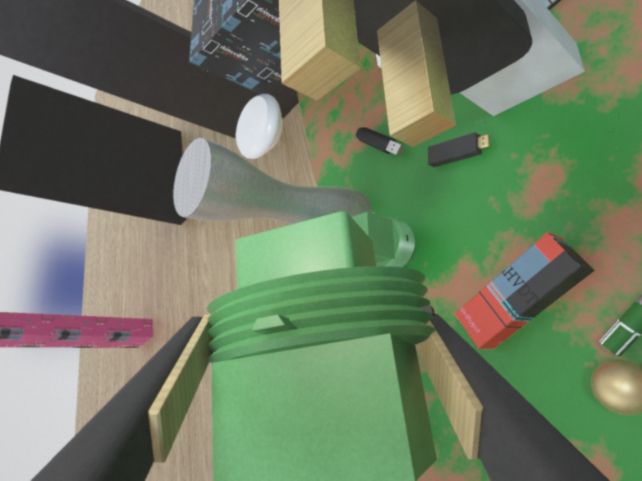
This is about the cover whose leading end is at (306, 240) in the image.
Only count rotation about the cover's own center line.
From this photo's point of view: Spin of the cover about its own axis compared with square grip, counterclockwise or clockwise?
counterclockwise
